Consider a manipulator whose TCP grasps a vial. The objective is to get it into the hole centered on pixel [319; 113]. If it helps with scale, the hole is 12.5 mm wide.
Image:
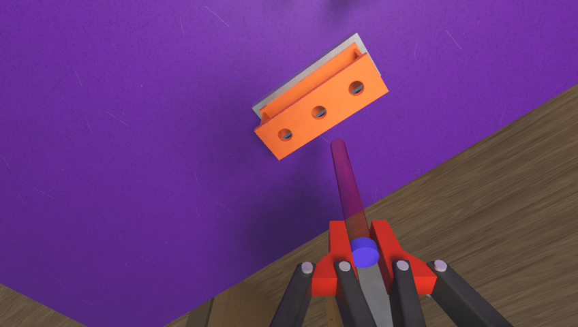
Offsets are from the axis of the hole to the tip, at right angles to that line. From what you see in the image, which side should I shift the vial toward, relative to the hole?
The left

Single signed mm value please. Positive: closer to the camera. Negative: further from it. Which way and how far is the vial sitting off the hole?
-12

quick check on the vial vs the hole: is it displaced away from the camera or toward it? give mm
away from the camera, 12 mm
